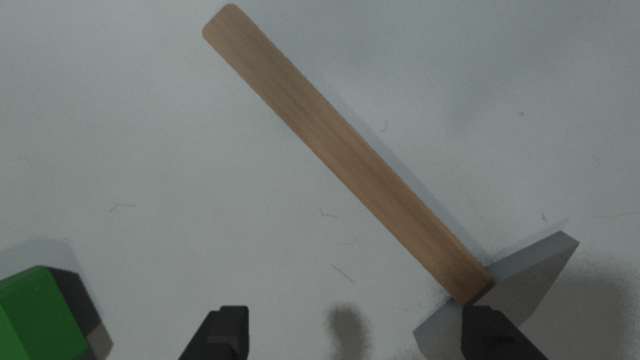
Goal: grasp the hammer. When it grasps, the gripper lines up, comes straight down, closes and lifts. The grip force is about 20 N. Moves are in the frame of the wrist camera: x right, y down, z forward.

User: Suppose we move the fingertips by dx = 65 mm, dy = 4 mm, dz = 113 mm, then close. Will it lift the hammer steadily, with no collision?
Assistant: No.

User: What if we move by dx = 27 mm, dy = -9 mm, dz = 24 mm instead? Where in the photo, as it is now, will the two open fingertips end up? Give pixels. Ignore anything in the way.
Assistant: [348, 277] and [531, 277]

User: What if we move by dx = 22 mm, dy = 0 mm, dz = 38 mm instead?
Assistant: [330, 300] and [500, 300]
